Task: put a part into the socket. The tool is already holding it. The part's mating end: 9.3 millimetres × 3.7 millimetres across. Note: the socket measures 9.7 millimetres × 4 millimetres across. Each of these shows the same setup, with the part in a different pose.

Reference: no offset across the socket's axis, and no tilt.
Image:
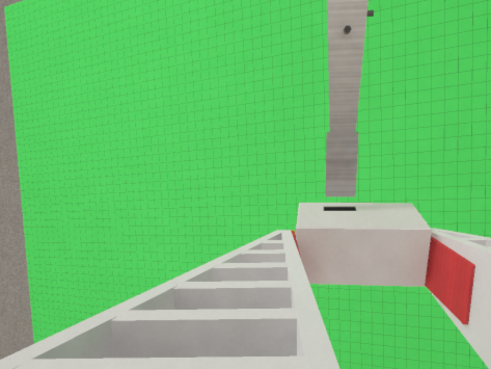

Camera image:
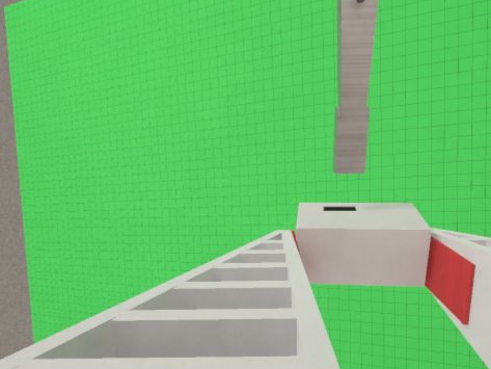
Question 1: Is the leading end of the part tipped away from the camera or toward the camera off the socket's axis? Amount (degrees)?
1° toward
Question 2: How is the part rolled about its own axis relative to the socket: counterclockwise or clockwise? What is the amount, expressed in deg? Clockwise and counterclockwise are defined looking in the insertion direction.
9° counterclockwise
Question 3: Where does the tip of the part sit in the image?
[348, 172]

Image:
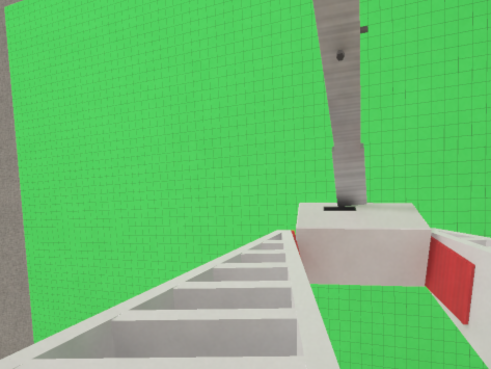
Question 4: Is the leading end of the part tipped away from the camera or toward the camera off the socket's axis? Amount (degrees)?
15° away
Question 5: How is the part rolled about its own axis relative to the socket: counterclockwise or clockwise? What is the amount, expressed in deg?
4° clockwise
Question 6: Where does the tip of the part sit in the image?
[352, 202]

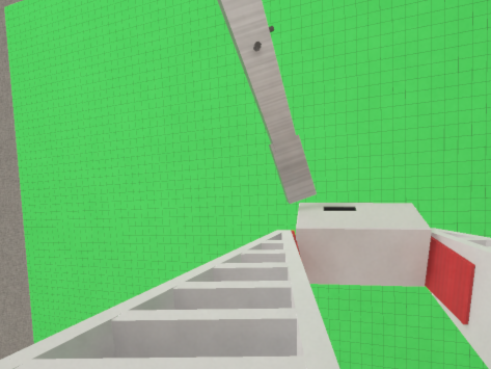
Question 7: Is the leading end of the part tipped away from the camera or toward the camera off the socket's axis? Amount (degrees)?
5° toward
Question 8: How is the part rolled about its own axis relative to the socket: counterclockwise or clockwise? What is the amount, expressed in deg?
17° counterclockwise
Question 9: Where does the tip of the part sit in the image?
[301, 198]

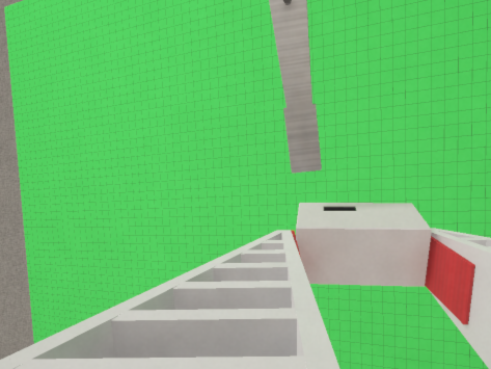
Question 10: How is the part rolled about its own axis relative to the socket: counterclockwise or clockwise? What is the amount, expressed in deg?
1° clockwise
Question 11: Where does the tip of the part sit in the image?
[306, 170]

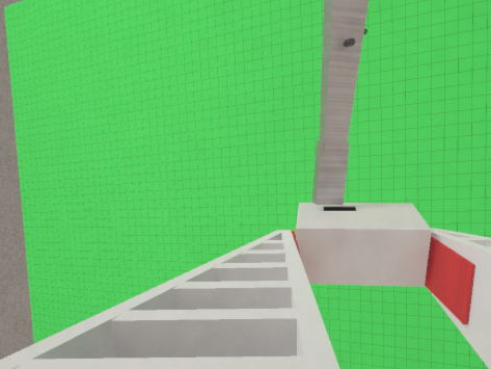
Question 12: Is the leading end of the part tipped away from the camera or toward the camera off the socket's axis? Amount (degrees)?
6° toward
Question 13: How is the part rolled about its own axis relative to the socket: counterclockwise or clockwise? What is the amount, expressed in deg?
22° counterclockwise
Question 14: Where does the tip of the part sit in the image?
[327, 203]

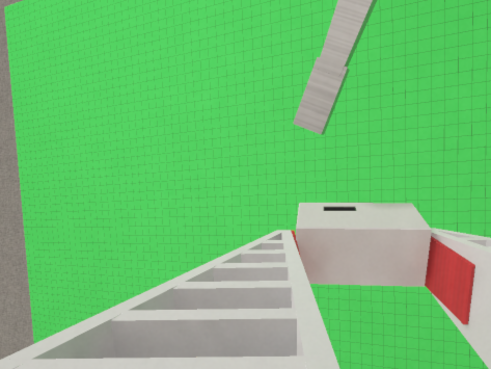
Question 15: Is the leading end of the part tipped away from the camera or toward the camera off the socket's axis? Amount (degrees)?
6° toward
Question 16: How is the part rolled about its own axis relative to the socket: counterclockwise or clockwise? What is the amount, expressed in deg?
16° clockwise
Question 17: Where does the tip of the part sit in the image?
[308, 129]

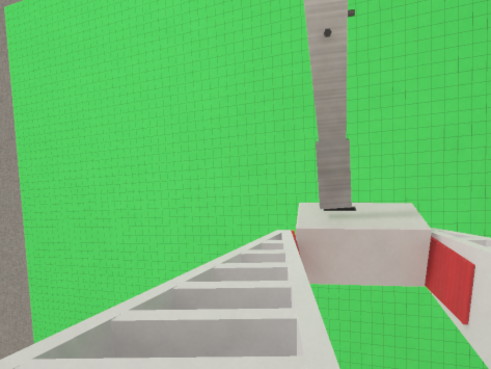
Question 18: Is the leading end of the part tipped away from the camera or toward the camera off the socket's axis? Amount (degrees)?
1° away
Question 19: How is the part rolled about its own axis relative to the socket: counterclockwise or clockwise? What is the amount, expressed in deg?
0°
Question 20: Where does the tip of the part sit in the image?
[335, 206]
